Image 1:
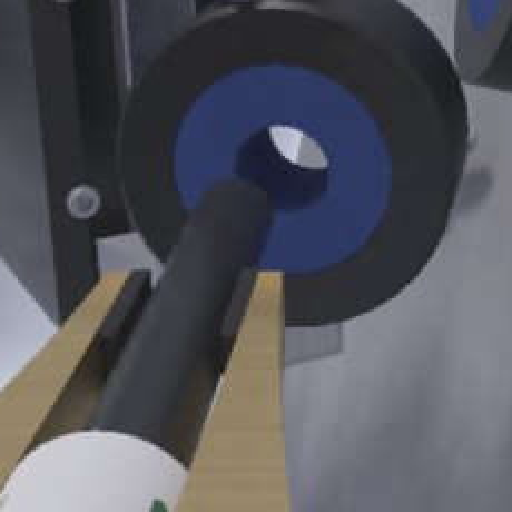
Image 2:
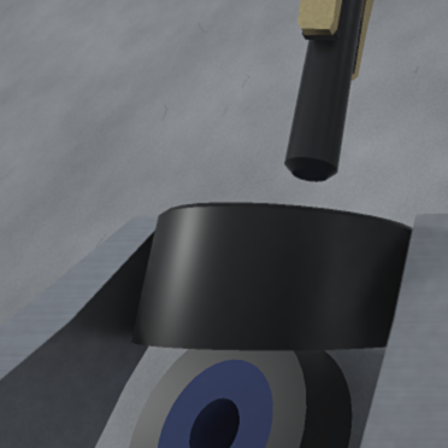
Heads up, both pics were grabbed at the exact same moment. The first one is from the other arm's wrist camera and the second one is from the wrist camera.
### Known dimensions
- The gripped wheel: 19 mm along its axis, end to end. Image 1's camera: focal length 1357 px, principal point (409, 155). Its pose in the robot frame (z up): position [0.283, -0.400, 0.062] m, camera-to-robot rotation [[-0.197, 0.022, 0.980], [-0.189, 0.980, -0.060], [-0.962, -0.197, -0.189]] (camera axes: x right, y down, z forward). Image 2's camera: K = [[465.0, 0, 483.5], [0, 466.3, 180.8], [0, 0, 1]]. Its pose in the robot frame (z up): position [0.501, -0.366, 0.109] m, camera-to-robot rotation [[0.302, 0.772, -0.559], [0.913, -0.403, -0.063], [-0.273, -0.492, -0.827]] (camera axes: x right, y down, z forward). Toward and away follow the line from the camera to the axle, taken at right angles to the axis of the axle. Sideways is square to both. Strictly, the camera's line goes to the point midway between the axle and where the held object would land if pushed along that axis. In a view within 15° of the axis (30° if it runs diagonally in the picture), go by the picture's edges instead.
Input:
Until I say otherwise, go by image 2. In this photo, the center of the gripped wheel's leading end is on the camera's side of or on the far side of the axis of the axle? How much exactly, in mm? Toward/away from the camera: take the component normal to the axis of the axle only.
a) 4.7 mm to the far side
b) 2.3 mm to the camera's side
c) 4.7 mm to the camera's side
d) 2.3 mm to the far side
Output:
a

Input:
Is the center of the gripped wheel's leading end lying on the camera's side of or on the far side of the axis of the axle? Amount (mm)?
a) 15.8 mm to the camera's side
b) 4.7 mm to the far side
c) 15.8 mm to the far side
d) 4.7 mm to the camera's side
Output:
b
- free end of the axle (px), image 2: (310, 175)
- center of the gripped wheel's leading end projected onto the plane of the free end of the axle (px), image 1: (273, 195)

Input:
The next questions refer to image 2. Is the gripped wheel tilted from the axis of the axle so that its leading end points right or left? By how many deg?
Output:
2 degrees left
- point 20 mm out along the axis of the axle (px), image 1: (258, 156)
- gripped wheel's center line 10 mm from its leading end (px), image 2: (294, 284)
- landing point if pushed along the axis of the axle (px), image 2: (309, 184)
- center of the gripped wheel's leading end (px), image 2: (302, 227)

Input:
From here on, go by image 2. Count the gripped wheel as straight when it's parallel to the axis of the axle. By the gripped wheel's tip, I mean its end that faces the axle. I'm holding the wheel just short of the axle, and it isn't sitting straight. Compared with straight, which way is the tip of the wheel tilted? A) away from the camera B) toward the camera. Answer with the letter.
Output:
B

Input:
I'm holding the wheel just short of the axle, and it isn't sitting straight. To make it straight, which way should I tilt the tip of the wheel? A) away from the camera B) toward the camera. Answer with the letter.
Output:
A
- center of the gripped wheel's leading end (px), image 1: (281, 172)
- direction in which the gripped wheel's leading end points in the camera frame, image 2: [0.03, -0.96, 0.27]
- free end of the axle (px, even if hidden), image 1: (236, 209)
